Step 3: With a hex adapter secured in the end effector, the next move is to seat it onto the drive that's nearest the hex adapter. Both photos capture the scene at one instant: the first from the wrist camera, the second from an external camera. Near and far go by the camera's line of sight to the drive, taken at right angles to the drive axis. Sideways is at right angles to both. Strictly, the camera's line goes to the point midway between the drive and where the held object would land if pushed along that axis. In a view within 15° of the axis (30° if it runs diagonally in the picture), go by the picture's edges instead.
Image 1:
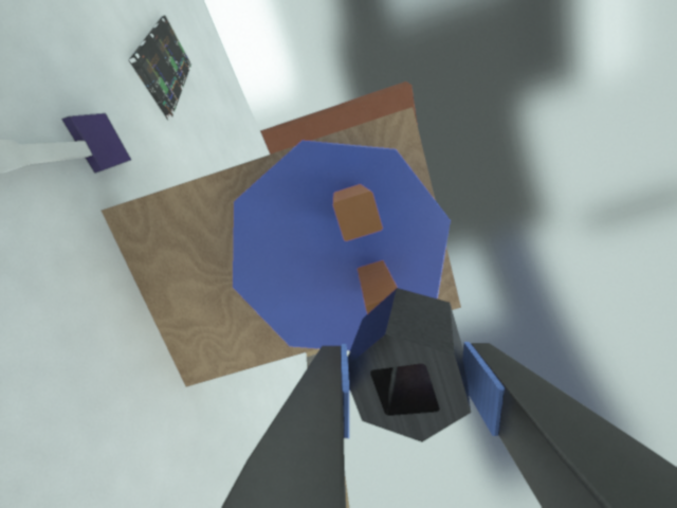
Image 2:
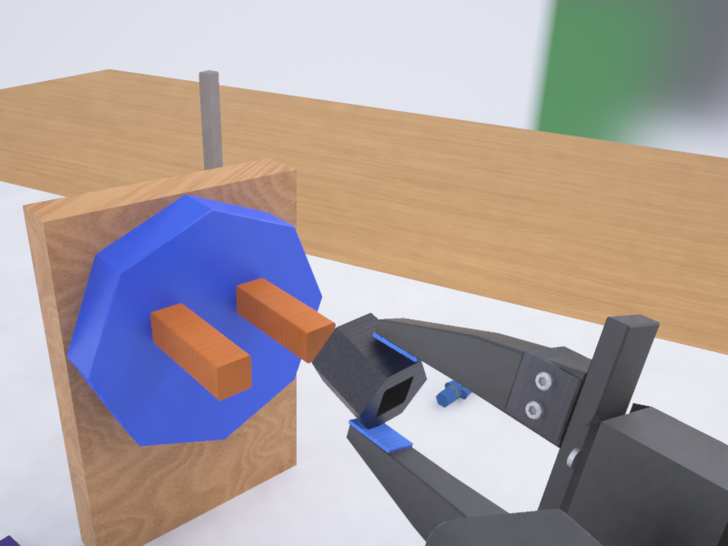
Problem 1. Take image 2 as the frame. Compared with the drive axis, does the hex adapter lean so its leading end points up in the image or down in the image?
up
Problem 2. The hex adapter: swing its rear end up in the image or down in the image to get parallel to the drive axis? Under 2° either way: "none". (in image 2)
up
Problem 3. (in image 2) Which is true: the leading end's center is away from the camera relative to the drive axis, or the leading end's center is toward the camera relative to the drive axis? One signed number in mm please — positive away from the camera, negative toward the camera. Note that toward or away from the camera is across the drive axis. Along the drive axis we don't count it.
-3.3
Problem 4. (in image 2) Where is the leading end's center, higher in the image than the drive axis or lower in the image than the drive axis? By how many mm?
3.6 mm higher
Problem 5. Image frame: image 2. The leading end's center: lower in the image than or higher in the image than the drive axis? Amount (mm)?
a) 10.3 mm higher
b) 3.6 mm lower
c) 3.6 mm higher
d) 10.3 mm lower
c
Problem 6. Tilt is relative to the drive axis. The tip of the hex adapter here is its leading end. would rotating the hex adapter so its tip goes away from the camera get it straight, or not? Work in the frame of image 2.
yes
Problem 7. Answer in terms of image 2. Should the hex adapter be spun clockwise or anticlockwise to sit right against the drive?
clockwise
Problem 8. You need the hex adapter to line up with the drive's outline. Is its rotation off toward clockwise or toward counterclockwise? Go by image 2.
It's off toward counterclockwise.
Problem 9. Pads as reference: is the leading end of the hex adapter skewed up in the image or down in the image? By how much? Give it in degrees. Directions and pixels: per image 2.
15° up
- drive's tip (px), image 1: (388, 318)
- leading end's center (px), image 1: (411, 332)
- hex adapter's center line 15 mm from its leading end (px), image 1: (407, 363)
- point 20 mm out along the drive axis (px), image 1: (399, 348)
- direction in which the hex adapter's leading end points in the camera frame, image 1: [0.26, -0.32, 0.91]
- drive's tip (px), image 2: (321, 343)
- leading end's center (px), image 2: (346, 346)
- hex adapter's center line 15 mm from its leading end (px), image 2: (374, 376)
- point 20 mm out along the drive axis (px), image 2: (358, 367)
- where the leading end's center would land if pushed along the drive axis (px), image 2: (321, 330)
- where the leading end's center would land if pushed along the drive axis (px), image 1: (402, 313)
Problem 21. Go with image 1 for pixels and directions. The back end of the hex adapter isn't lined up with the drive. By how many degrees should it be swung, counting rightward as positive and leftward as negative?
+16°
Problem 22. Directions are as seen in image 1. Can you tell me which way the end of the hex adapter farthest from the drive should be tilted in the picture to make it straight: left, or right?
Right
